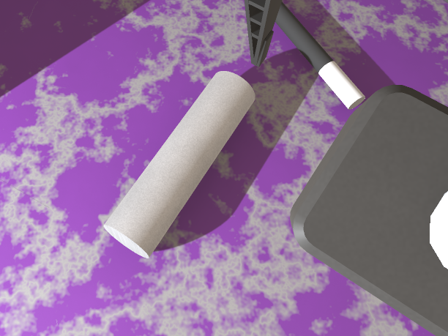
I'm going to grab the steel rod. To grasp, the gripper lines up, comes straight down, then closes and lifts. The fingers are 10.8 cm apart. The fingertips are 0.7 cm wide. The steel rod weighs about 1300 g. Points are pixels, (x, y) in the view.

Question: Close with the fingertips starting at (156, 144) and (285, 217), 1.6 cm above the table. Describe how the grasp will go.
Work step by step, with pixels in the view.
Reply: Way in: clear.
The fingers overlap it by 2.2 cm from their tips.
Width at the pads: 3.7 cm
Once gripped, the pads press on it head-on.
Weight: about 1300 g
Center of mass: (184, 158), 0.0 cm horizontally from the middle of where it's gripped
The pads can hold that.
Answer: It's held firmly, and lifts cleanly.
